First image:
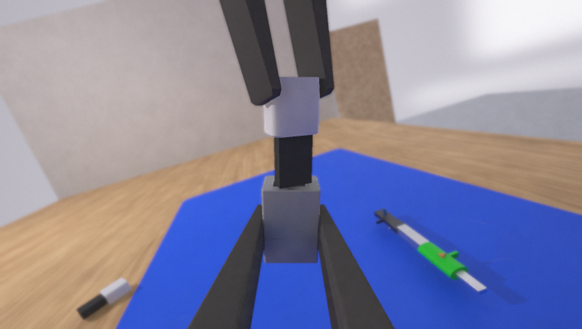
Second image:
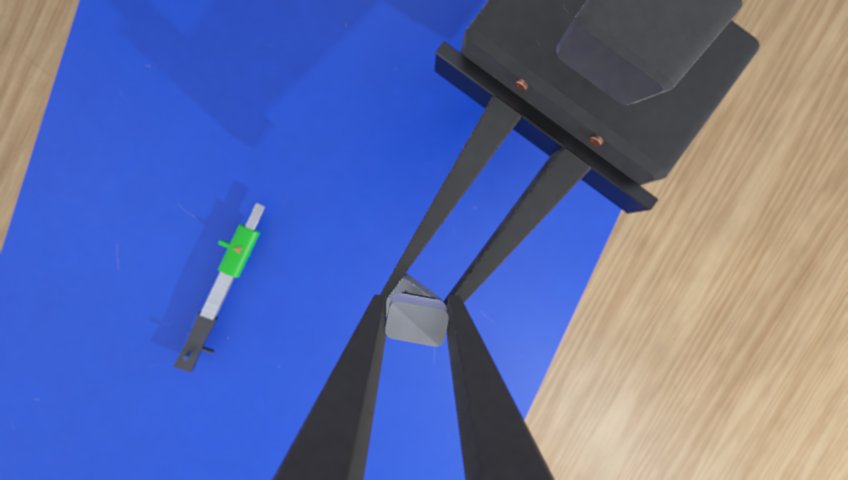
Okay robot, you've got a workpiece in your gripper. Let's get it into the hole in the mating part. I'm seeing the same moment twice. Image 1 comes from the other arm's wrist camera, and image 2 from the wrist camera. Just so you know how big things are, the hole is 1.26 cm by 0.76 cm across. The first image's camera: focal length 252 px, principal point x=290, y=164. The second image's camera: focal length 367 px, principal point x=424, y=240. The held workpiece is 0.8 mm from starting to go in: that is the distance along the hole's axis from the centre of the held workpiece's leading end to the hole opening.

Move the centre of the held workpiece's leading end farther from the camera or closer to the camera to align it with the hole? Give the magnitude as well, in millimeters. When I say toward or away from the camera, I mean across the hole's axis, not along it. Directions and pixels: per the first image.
2 mm farther

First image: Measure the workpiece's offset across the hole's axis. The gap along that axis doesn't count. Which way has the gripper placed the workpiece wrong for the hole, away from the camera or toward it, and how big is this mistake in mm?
Toward the camera, 2 mm.

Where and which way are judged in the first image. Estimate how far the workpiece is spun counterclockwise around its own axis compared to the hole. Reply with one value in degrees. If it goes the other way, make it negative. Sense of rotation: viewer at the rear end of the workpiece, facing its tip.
26

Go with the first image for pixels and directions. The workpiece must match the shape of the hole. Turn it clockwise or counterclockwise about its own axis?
Clockwise

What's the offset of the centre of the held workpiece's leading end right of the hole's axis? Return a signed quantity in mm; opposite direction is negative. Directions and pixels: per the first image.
0
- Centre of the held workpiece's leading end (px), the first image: x=291, y=182
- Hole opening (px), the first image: x=290, y=182
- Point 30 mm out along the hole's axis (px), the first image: x=290, y=96
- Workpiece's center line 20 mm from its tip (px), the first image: x=291, y=125
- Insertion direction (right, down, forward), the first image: [0.00, 0.95, 0.30]
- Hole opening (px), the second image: x=413, y=310
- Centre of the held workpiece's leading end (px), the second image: x=417, y=304
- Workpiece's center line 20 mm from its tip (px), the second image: x=417, y=314
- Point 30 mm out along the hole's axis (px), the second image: x=412, y=327
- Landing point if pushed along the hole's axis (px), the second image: x=417, y=304
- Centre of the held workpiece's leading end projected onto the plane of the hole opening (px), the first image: x=291, y=184

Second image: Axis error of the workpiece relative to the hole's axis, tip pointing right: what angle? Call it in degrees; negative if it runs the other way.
0
